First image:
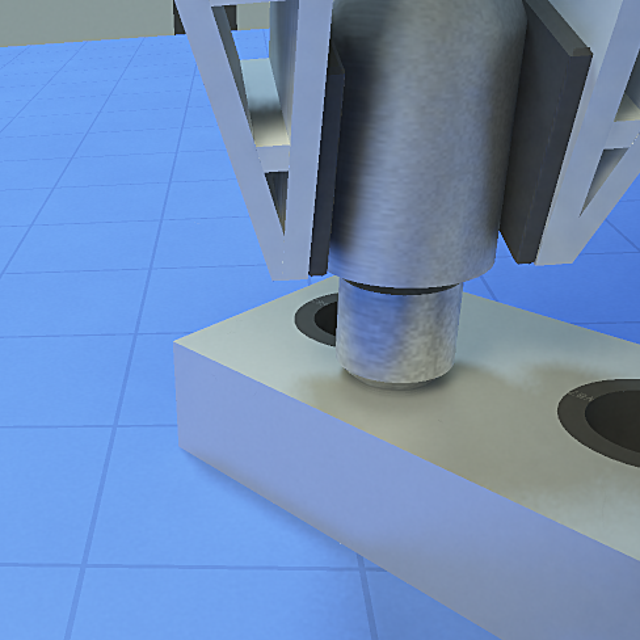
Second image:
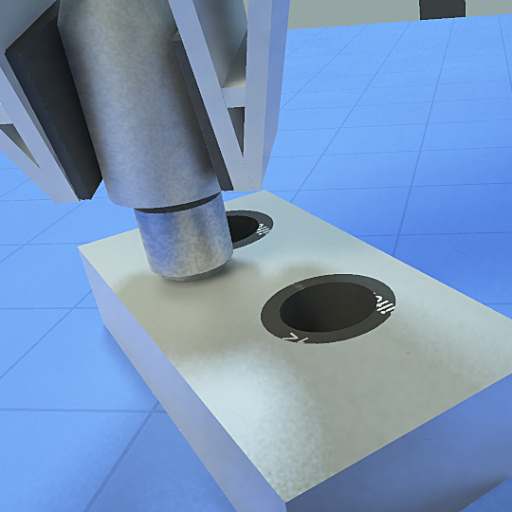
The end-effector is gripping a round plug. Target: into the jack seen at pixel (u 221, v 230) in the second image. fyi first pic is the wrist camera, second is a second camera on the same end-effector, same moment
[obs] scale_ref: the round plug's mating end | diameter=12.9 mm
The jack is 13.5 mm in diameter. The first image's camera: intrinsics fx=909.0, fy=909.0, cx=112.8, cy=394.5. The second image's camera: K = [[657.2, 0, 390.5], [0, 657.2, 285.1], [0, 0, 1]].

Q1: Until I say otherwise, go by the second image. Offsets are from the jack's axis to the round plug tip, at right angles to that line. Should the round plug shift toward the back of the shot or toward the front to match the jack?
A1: Toward the back
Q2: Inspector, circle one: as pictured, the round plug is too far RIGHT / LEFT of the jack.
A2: Left
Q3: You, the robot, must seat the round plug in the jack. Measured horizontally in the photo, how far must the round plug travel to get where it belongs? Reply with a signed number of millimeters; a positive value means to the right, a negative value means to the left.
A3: +5.6 mm
